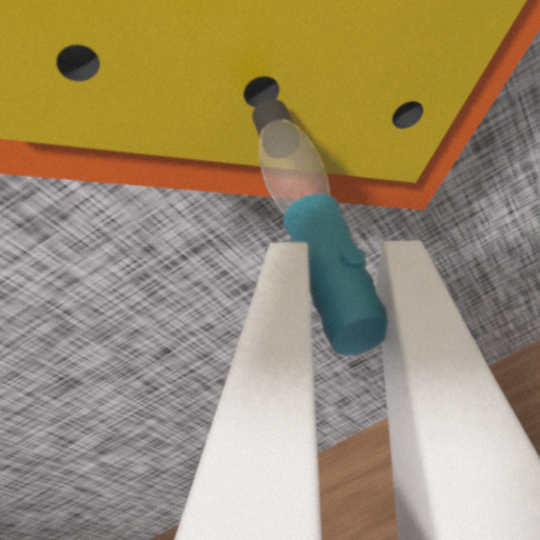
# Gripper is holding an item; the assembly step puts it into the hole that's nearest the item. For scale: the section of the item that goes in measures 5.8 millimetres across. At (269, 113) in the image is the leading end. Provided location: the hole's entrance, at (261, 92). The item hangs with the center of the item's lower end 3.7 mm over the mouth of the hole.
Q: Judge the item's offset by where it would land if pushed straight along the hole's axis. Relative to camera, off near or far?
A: Far

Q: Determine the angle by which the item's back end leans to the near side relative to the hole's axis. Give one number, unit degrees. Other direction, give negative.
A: 0

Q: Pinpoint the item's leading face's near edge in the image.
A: (263, 99)

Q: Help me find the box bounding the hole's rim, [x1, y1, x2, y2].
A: [243, 76, 279, 107]

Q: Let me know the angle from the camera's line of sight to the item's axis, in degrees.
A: 40°

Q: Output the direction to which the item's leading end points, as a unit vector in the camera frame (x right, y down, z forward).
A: [-0.27, -0.75, 0.61]

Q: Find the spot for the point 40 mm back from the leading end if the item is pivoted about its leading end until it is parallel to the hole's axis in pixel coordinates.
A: (350, 303)

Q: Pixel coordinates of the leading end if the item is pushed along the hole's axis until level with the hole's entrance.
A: (263, 99)
